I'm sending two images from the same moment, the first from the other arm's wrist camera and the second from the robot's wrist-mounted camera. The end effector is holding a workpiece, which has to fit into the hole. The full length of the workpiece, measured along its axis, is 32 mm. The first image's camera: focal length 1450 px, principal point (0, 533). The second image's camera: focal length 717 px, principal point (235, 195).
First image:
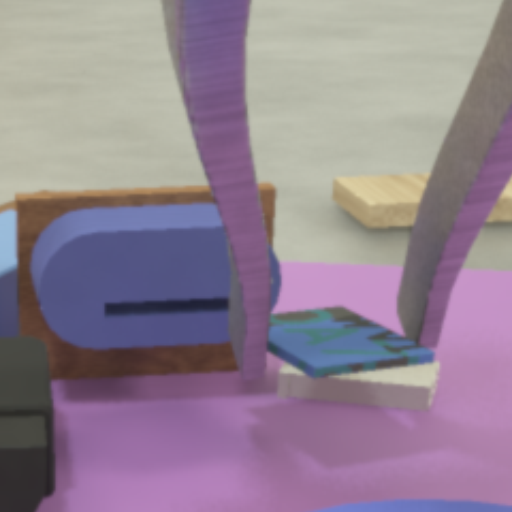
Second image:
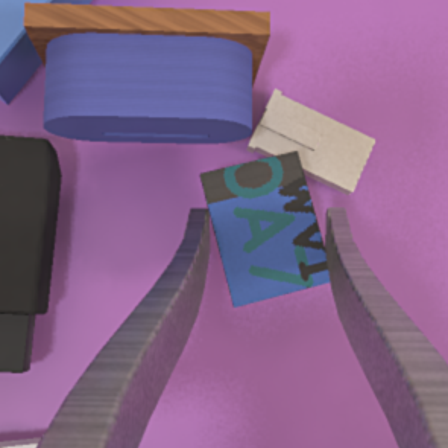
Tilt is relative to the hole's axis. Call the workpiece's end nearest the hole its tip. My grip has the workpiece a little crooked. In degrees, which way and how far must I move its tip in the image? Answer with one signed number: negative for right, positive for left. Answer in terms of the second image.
-15°
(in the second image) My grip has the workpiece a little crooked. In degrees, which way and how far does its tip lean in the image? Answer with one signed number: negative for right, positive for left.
15°
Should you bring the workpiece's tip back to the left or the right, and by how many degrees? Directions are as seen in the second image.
The right, 15°
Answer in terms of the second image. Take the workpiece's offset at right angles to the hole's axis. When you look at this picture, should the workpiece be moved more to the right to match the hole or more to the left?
left
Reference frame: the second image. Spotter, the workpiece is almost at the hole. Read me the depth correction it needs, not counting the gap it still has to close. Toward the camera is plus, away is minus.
+1.9 mm
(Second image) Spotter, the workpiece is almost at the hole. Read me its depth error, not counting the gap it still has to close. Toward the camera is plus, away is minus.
-1.9 mm
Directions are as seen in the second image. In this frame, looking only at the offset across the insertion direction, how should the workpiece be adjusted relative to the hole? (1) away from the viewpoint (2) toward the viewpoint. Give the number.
2
